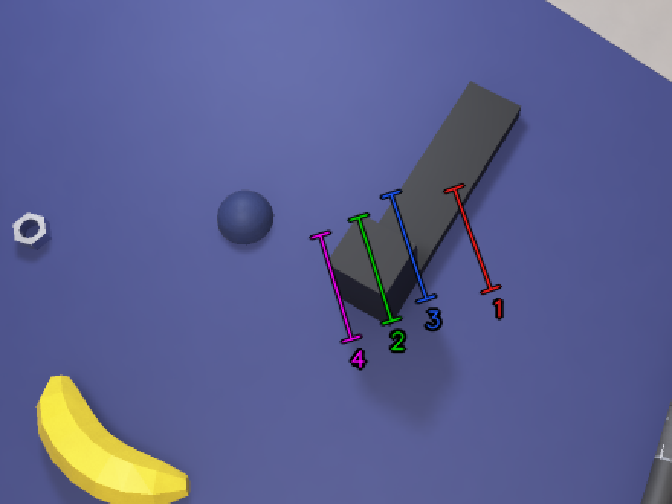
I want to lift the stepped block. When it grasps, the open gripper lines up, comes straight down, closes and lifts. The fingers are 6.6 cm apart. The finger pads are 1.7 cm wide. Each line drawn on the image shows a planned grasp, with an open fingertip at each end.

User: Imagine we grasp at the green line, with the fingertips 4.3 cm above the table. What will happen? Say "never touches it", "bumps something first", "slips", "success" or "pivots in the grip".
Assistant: success
